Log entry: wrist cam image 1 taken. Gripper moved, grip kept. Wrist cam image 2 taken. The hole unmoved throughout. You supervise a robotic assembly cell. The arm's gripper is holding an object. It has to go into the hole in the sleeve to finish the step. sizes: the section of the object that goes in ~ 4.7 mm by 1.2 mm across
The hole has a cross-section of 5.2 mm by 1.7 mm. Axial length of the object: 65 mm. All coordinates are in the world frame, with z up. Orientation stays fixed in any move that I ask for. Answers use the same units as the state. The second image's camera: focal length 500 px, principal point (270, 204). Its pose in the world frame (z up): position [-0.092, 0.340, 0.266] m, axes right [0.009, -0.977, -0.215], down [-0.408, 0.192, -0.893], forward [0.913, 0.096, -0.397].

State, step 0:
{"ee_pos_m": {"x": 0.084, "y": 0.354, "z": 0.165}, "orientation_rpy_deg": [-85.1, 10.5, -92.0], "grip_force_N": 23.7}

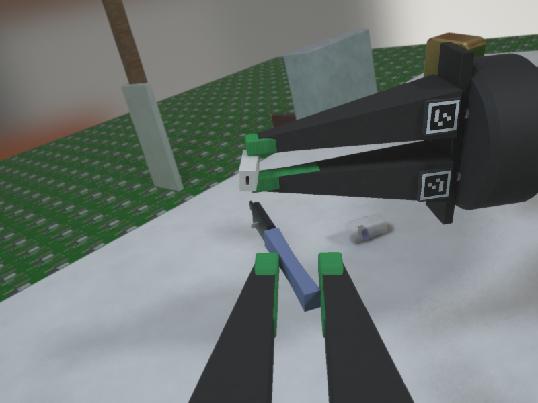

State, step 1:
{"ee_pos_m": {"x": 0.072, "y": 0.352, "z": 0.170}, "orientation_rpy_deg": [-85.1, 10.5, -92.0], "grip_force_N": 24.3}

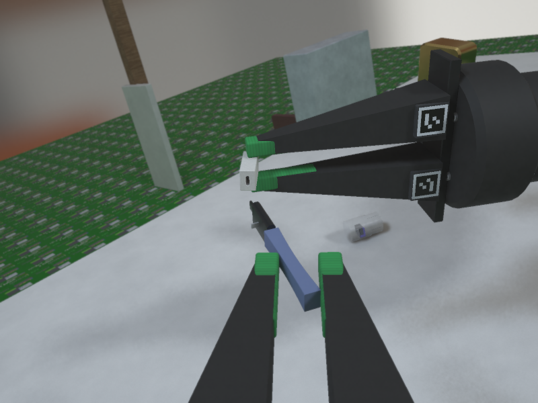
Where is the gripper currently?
{"x": 0.072, "y": 0.352, "z": 0.170}
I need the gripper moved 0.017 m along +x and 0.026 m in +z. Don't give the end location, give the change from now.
{"x": 0.017, "y": 0.000, "z": 0.026}
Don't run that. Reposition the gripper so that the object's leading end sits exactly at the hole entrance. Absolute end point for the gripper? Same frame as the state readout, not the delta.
{"x": 0.101, "y": 0.355, "z": 0.171}
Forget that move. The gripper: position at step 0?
{"x": 0.084, "y": 0.354, "z": 0.165}
